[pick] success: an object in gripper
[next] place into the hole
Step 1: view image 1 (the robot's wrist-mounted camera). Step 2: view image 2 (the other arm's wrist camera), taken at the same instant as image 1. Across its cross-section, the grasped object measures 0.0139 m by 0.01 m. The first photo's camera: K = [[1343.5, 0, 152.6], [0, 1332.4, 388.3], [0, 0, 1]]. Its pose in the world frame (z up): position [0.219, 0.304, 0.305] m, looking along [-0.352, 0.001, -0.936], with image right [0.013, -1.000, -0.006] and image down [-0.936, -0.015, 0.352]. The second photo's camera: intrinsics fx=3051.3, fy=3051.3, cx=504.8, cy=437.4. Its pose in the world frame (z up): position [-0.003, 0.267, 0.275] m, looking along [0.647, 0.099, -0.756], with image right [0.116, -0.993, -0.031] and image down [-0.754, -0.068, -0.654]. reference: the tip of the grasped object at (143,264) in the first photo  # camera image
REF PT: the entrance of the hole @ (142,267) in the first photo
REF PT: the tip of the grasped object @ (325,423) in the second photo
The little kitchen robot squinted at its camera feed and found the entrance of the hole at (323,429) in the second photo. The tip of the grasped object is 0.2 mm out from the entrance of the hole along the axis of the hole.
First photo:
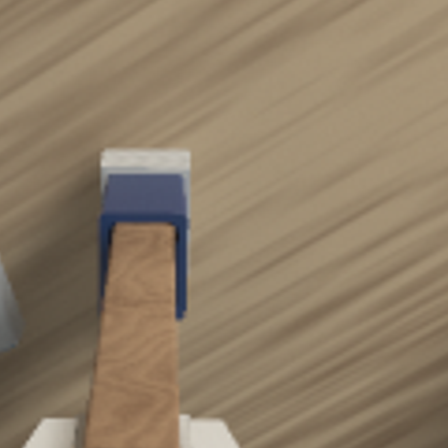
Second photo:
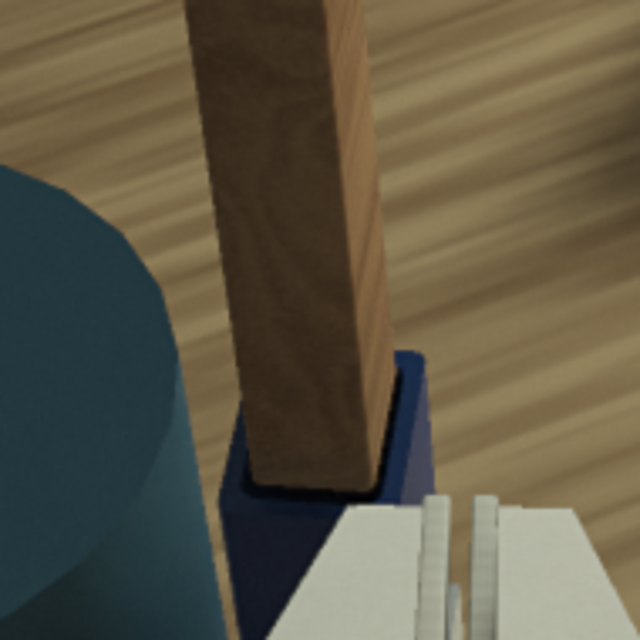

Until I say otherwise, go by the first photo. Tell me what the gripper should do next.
Move the object 0.6 mm away from the camera. Then slide it straight in.
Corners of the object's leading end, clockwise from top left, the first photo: (113,223), (173,224), (172,304), (113,303)
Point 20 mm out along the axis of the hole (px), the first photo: (141,301)
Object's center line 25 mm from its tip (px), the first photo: (140,307)
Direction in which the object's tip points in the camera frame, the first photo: [0.01, -0.35, 0.94]
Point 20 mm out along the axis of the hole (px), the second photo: (303,260)
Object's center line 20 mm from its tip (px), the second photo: (305,253)
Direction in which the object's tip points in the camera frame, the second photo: [0.03, 0.65, 0.76]
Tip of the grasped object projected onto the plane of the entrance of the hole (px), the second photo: (325,424)
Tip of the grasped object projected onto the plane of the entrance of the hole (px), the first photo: (143,264)
